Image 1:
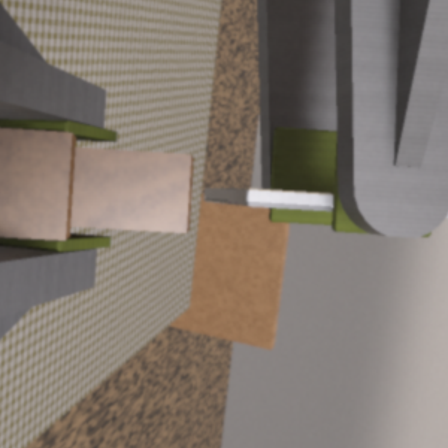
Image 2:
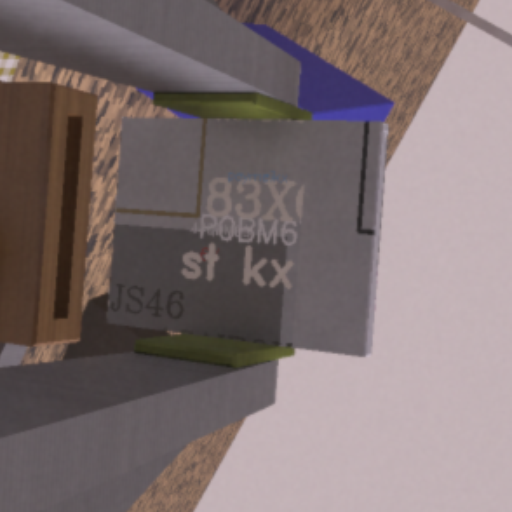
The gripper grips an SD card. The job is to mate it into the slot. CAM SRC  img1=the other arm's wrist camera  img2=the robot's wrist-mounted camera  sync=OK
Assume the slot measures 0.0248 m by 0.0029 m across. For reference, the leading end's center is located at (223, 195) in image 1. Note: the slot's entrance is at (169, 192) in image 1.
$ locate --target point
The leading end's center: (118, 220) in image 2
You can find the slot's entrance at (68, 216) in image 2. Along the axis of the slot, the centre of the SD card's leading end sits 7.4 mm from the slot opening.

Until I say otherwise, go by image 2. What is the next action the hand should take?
It's lined up and straight, so push it straight in.

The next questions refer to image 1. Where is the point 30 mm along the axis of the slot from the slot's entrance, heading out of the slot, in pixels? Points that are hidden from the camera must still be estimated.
(386, 205)

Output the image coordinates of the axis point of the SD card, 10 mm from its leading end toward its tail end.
(295, 200)

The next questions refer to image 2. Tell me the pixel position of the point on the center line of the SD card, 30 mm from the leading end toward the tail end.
(359, 238)

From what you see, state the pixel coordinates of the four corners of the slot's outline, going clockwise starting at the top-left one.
(68, 112), (83, 115), (68, 318), (52, 319)

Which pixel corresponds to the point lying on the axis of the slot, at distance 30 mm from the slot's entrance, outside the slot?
(294, 233)

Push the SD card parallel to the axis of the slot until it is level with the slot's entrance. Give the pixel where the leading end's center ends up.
(68, 216)

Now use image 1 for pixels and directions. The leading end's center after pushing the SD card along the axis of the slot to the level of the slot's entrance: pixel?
(169, 192)

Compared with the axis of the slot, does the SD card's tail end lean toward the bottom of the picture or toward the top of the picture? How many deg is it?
0 deg
